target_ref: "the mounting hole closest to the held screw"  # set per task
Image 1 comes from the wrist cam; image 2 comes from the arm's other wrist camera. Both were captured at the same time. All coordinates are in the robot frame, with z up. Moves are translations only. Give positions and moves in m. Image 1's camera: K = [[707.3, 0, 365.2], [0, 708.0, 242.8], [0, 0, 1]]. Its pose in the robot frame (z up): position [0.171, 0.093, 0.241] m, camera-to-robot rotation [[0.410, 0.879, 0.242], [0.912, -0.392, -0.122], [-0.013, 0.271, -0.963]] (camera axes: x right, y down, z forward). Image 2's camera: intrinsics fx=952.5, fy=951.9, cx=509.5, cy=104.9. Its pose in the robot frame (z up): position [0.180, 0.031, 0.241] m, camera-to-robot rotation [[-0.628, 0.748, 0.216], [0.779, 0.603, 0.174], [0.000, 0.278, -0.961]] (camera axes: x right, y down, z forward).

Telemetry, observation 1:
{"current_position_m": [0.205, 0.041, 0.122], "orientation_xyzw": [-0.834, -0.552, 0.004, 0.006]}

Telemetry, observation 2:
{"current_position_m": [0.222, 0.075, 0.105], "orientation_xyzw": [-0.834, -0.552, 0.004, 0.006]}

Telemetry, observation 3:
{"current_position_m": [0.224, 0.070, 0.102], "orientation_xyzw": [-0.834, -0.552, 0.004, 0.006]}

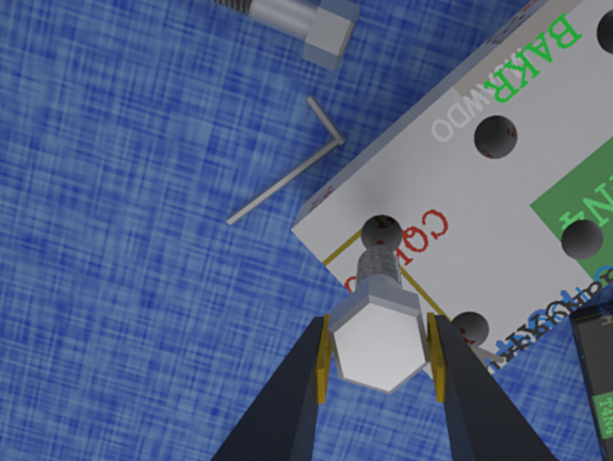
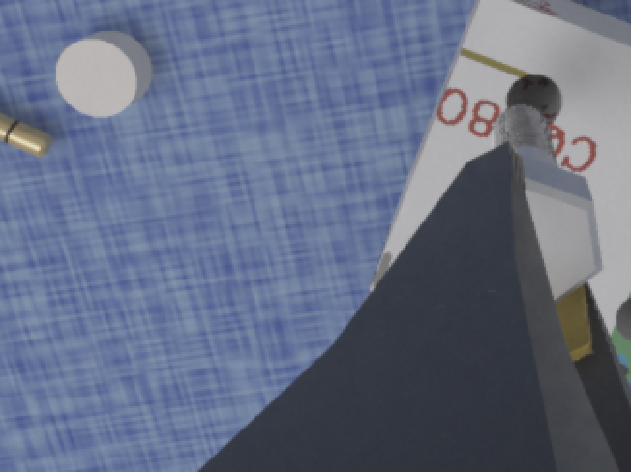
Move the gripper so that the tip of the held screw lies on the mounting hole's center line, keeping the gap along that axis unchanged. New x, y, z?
[0.222, 0.072, 0.102]
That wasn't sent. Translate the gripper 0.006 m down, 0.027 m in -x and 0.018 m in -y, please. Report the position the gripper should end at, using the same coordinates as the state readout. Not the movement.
[0.197, 0.052, 0.096]
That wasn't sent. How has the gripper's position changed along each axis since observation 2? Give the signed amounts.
[0.002, -0.005, -0.003]
